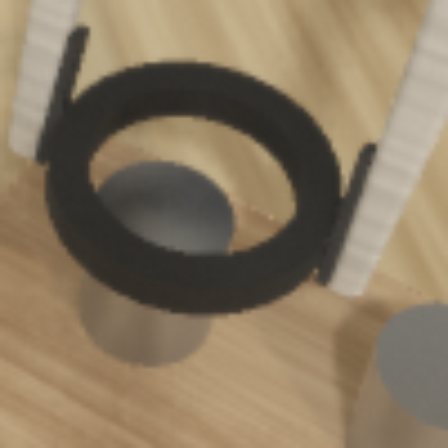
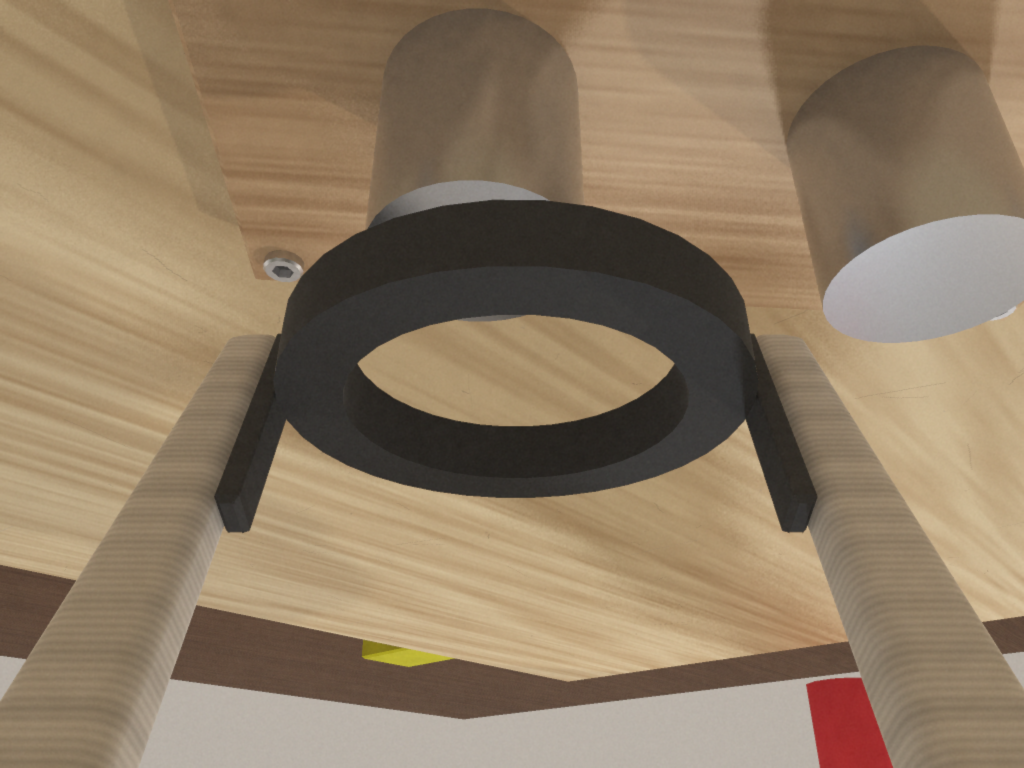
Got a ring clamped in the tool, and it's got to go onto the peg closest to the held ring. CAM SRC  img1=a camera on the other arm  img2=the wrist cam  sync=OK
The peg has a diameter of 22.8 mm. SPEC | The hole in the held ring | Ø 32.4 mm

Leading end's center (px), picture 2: x=515, y=353
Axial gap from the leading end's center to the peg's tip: 9.8 mm
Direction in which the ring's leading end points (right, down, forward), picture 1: [-0.11, 0.76, 0.65]
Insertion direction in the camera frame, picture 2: [0.00, -0.87, 0.49]

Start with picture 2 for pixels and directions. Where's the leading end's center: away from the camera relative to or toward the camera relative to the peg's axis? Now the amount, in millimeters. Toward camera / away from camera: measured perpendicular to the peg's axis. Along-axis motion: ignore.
Away, 2.3 mm

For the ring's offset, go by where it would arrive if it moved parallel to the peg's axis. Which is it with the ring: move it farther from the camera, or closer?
Move it closer to the camera, 2.3 mm.
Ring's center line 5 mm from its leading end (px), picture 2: x=515, y=397
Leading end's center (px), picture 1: x=190, y=195
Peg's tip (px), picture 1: x=163, y=215
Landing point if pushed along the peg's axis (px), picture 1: x=181, y=236

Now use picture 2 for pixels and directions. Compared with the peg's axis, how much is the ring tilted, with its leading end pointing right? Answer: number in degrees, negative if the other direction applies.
0
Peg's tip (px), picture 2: x=475, y=259
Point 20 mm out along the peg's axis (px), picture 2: x=470, y=435

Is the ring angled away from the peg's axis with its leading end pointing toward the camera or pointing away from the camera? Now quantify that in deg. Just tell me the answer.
0 deg
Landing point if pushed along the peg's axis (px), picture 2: x=515, y=273

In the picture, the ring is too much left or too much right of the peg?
Too much right

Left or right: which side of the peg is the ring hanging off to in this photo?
right

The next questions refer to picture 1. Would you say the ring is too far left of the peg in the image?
No

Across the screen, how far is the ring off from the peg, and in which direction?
3.4 mm to the right
